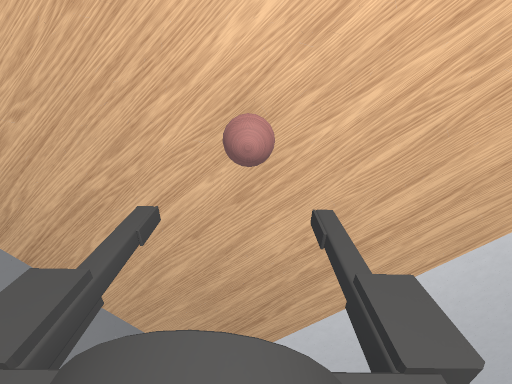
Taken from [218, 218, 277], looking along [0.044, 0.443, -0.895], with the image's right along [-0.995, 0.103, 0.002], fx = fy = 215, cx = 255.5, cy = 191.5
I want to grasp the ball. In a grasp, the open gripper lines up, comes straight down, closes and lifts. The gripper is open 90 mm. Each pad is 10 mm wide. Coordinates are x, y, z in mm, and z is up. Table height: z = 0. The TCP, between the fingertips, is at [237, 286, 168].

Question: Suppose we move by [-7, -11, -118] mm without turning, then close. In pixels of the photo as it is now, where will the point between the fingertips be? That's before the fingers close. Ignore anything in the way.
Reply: [249, 145]

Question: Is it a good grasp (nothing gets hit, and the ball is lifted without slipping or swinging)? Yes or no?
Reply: No
